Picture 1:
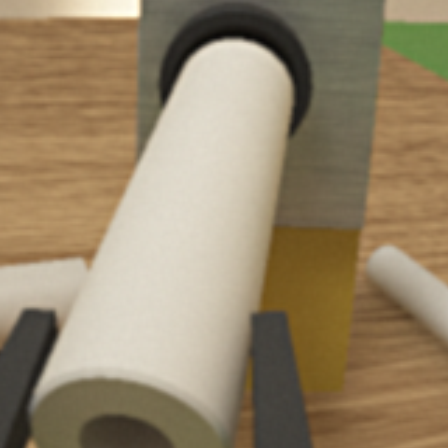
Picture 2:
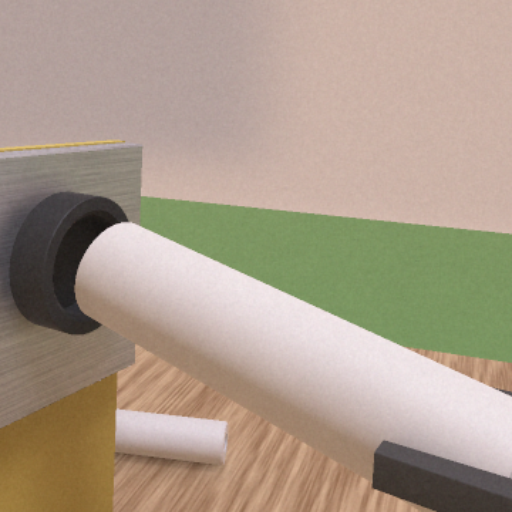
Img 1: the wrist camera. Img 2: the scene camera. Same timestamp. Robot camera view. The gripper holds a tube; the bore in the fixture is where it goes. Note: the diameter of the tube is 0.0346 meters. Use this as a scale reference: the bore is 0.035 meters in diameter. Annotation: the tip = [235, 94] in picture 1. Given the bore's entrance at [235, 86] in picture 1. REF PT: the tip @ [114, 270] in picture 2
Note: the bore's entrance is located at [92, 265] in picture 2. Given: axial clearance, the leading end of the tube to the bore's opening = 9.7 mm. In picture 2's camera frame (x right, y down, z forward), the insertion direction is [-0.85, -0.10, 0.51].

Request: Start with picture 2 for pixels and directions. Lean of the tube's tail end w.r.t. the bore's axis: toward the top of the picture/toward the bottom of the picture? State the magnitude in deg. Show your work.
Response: Tip at [114, 270]
50 mm back along its center line: [228, 330]
If it were straight, that would be at [242, 298]
The difference has a component of 33.8 px toward the bottom of the picture
At about 3.34 px/mm, that's 33.8 / 3.34 = 10.1 mm
Its tail end leans asin(10.1 / 50) = 12° that way, so its tip points toward the top of the picture
Final answer: 12° down

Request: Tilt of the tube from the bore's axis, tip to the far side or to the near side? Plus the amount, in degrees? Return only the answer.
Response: 3° to the far side

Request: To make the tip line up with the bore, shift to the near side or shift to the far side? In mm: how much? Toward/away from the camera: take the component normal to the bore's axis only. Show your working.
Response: Picture 2: tip at [114, 270], bore at [92, 265]
Picture 1: tip at [235, 94], bore at [235, 86]
Let g be the gap along the axis, d the offset away from picture 2's camera, and s the offset downward in picture 2
s ≈ 0.0 mm
In picture 2 it looks 7.6 mm out along the axis: 0.78 g + 0.62 d = 7.6
In picture 1 it looks 0.0 mm across the axis (right is positive): 0.94 d - 0.34 s = 0.0
Solving: g = 9.7 mm, d = 0.0 mm
Final answer: 0.0 mm
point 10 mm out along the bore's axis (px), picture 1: [235, 94]
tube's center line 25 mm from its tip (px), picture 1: [223, 131]
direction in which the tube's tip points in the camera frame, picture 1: [0.09, -0.45, 0.89]
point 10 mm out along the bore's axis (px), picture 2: [114, 270]
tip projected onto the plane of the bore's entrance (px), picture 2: [92, 265]
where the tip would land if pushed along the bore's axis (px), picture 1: [235, 86]

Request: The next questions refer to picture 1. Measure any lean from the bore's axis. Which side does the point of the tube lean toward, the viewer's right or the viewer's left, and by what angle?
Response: The viewer's right, 7°

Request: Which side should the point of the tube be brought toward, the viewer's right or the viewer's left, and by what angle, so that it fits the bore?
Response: The viewer's left, 7°

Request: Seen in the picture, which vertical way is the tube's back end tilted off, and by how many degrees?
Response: Down, 10°
